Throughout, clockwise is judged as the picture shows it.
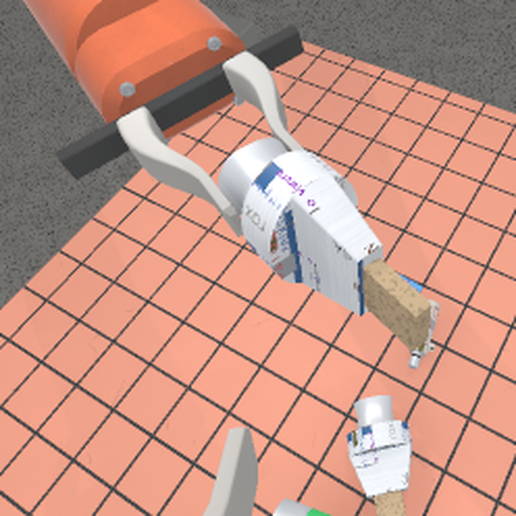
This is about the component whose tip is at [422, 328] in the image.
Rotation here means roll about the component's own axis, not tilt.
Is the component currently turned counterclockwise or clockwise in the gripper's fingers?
Clockwise

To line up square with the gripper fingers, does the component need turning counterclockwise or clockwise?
Counterclockwise
